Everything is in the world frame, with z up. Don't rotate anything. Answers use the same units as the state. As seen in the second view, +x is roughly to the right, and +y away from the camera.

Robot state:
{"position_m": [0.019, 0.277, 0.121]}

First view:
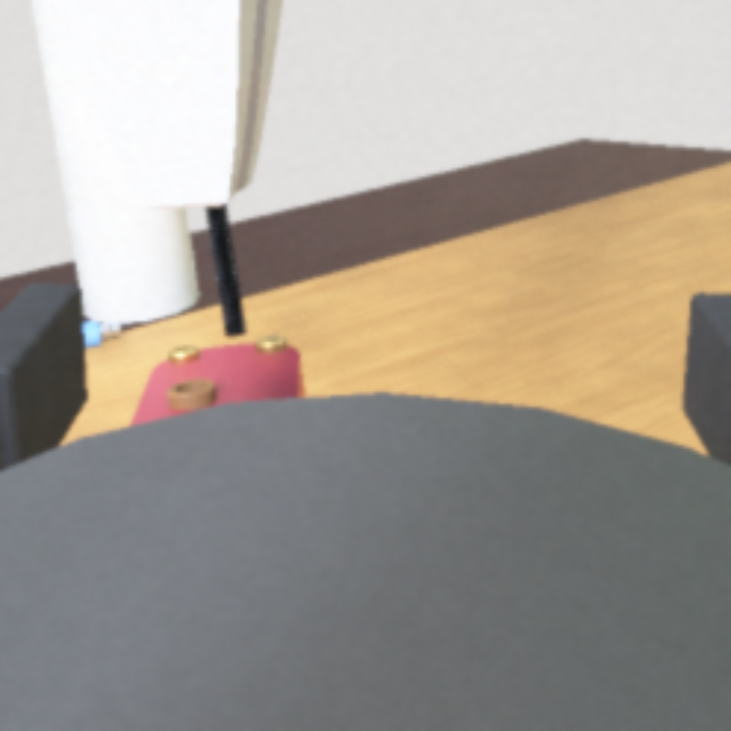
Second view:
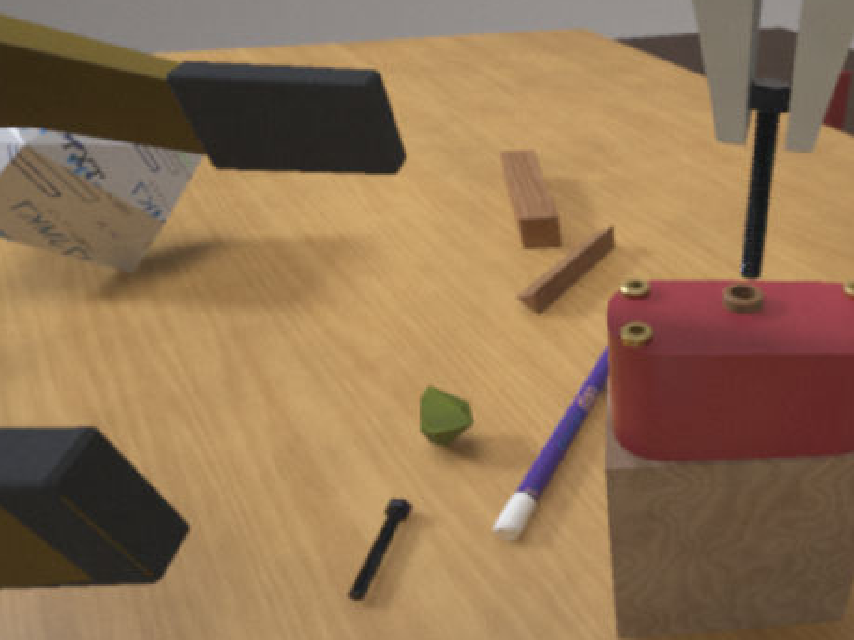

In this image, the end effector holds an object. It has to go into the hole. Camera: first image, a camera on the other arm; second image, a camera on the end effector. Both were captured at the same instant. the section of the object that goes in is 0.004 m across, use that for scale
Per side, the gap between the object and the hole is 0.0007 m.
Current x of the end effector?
0.019 m
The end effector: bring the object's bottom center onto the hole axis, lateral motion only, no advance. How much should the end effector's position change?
[0.000, 0.009, 0.000]
